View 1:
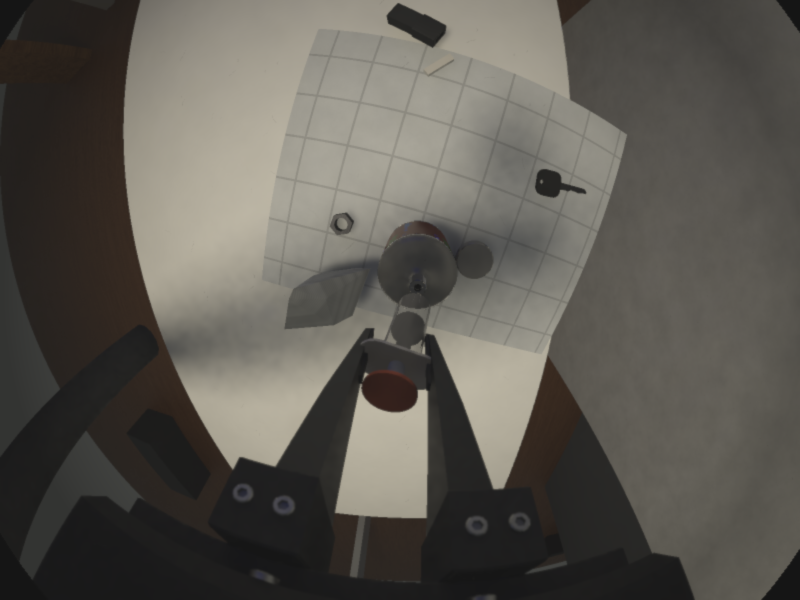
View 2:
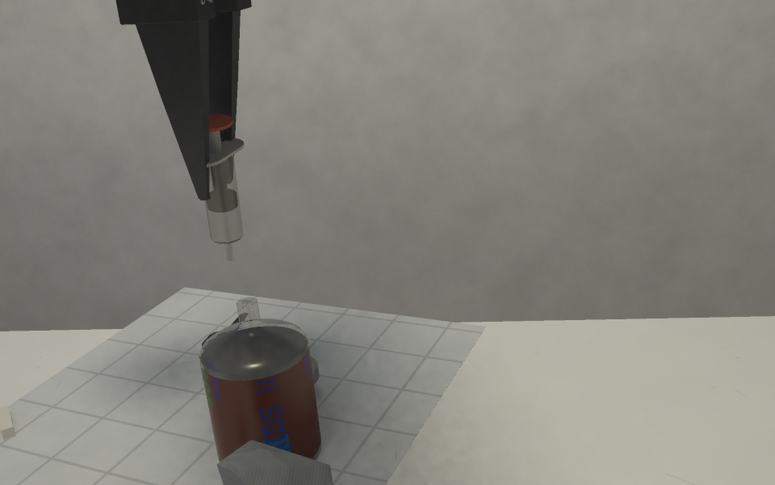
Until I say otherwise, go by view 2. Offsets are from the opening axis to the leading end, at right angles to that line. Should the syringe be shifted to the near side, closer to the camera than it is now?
Yes

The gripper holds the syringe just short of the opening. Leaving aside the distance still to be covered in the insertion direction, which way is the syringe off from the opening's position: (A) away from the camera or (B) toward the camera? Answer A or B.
A

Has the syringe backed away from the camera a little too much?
Yes

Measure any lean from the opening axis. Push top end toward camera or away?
away

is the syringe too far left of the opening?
yes

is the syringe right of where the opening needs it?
no

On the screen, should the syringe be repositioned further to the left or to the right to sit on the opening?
It should be repositioned further to the right.
